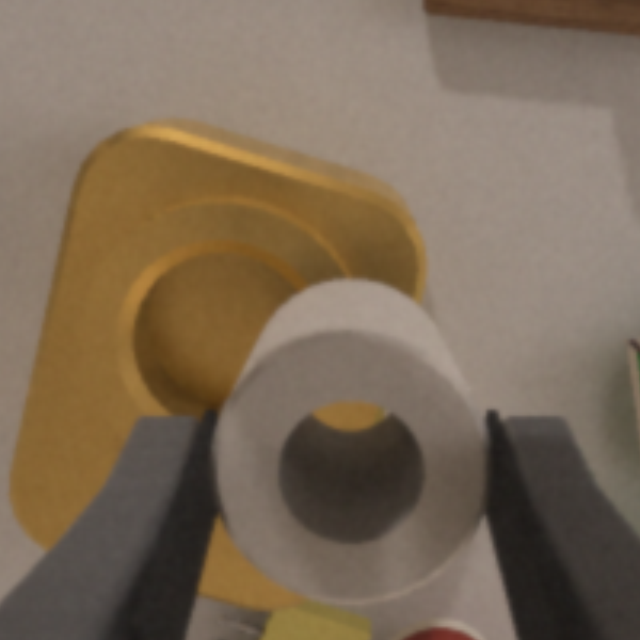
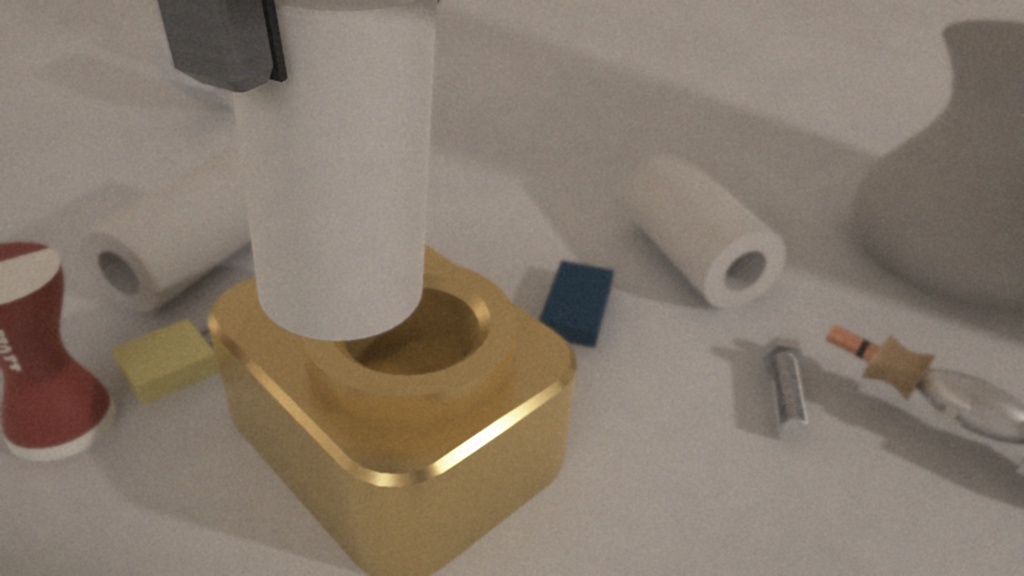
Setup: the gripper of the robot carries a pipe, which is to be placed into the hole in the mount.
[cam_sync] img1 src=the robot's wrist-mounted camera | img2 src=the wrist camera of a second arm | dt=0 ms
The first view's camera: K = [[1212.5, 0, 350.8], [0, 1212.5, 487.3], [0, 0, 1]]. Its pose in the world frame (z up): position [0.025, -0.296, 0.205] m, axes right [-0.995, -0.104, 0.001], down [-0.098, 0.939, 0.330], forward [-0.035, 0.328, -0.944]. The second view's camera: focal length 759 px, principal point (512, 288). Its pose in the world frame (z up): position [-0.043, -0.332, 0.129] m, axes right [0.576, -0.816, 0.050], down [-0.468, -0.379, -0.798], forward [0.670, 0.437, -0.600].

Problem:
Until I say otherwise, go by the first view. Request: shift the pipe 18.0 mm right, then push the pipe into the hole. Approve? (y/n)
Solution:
No. That move goes the wrong way. Tilt the pipe's rear end 4.2° down in the image, pivoting on its tip. Shift the pipe 18.0 mm left. Then guide it straight in.
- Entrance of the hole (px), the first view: (223, 348)
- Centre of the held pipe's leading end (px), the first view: (350, 379)
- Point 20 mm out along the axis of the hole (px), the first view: (207, 383)
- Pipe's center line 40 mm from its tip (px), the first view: (351, 454)
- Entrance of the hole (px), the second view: (410, 320)
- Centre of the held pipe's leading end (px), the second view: (341, 285)
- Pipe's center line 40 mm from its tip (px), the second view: (332, 36)
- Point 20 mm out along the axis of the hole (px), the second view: (407, 231)
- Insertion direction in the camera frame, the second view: [-0.05, 0.80, 0.60]
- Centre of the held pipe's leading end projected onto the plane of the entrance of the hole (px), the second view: (351, 376)
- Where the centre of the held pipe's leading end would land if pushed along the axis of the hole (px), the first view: (350, 345)
